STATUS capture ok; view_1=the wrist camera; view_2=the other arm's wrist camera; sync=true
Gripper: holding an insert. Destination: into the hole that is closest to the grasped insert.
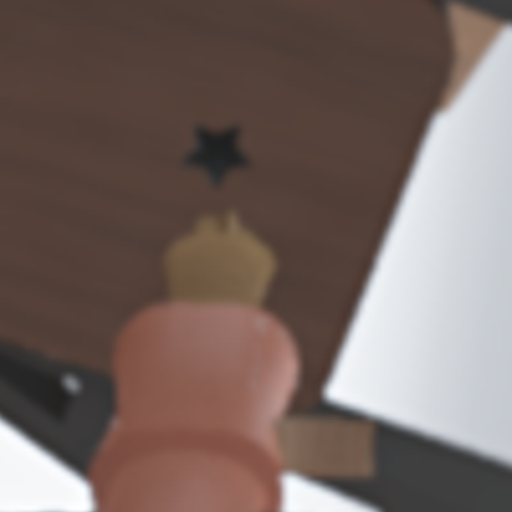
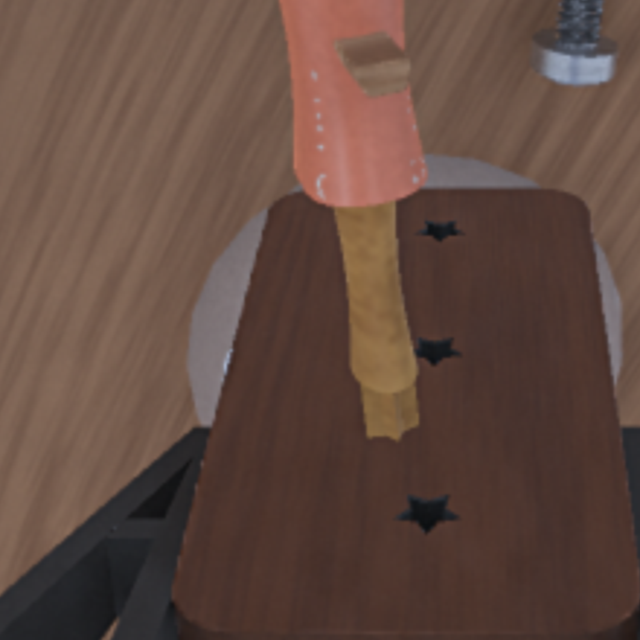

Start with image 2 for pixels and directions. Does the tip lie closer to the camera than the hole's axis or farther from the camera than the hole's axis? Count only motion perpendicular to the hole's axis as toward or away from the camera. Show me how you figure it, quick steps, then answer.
Image 2: tip at (391, 427), hole at (427, 512)
Image 1: tip at (223, 232), hole at (216, 153)
Let g be the gap along the axis, d the offset away from image 2's camera, and s the offset to the right in image 2
s ≈ -2.7 mm
In image 2 it looks 6.8 mm out along the axis: 0.79 g + 0.61 d + 0.01 s = 6.8
In image 1 it looks 1.1 mm across the axis (right is positive): -0.98 d + 0.18 s = 1.1
Solving: g = 9.9 mm, d = -1.6 mm
Final answer: closer
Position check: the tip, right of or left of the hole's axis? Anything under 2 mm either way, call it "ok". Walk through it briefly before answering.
Tip at (391, 427), hole at (427, 512)
Gap along the axis ≈ 9.9 mm
Pushed straight in, it lands at (395, 524)
Its miss has a component of 32.7 px left
Scale that way ≈ 12.0 px/mm
Offset = 32.7 / 12.0 = 2.7 mm
Final answer: left
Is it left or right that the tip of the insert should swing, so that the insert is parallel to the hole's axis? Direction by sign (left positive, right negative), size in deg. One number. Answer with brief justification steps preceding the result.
Tip at (391, 427)
30 mm back along its center line: (348, 70)
If it were straight, that would be at (379, 69)
The difference has a component of 31.1 px left
At about 14.44 px/mm, that's 31.1 / 14.44 = 2.2 mm
Its back end leans asin(2.2 / 30) = 4° that way, so its tip points right
Final answer: 4
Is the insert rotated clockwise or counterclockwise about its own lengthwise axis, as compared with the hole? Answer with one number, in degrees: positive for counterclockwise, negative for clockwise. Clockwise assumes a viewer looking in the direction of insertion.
19
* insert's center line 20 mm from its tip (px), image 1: (207, 349)
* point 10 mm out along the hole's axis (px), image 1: (212, 193)
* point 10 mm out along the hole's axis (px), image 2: (425, 413)
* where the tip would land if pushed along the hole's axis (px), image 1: (226, 191)
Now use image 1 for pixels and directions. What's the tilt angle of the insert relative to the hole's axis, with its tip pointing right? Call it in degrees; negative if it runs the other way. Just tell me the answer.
1
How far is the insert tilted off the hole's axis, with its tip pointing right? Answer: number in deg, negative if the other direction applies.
1
